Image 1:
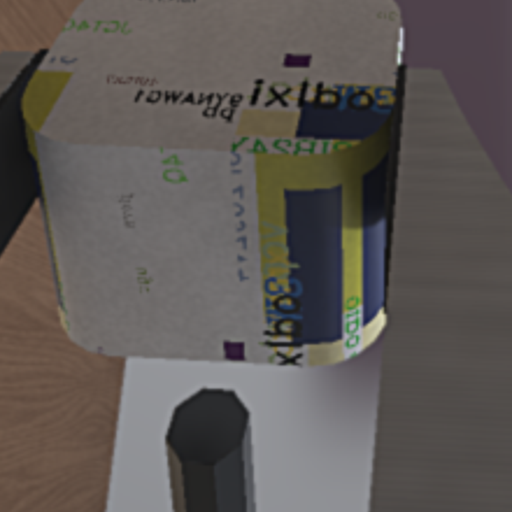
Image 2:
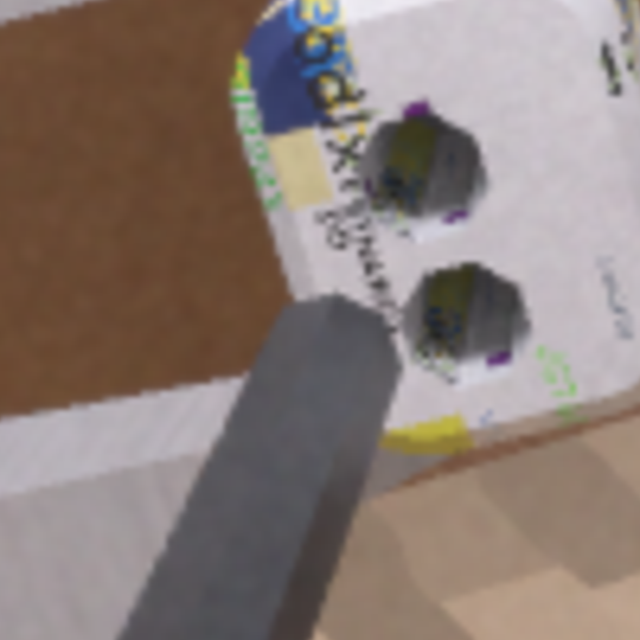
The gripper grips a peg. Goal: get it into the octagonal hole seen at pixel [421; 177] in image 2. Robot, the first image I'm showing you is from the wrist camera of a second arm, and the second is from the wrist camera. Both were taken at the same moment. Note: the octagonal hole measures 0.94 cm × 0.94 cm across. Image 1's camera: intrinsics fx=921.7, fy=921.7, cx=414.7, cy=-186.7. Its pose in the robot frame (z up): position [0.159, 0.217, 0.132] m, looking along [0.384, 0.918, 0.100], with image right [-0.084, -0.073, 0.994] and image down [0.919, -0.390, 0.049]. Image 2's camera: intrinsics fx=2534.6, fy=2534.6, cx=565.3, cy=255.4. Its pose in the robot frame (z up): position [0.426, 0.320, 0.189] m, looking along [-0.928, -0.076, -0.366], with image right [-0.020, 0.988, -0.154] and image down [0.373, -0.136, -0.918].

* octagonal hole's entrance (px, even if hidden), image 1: (268, 278)
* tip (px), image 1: (207, 423)
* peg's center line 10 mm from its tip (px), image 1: (212, 480)
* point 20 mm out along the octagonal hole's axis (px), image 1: (274, 392)
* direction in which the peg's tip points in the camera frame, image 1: [0.02, -0.93, -0.36]
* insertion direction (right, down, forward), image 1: [0.02, -0.92, -0.39]
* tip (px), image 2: (332, 358)
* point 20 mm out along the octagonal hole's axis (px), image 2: (397, 265)
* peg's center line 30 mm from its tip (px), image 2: (252, 548)
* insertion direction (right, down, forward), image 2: [0.02, -0.32, 0.95]
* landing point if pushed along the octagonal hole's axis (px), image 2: (356, 282)
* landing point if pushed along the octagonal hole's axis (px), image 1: (198, 329)
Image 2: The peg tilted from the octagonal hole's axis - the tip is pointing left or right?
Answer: right
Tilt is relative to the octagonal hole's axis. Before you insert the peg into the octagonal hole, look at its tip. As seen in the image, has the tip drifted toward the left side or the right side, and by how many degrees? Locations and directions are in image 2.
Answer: The right side, 2 degrees
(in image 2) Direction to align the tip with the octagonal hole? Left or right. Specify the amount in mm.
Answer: right, 2 mm
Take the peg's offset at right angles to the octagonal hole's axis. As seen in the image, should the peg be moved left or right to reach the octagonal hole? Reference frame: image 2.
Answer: Right
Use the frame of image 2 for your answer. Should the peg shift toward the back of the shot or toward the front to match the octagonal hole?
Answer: Toward the front
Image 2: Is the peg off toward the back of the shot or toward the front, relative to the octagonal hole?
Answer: Toward the back
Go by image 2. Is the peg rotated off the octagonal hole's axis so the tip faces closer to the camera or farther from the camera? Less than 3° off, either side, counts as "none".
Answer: none
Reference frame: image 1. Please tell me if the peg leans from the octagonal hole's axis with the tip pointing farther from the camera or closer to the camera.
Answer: farther
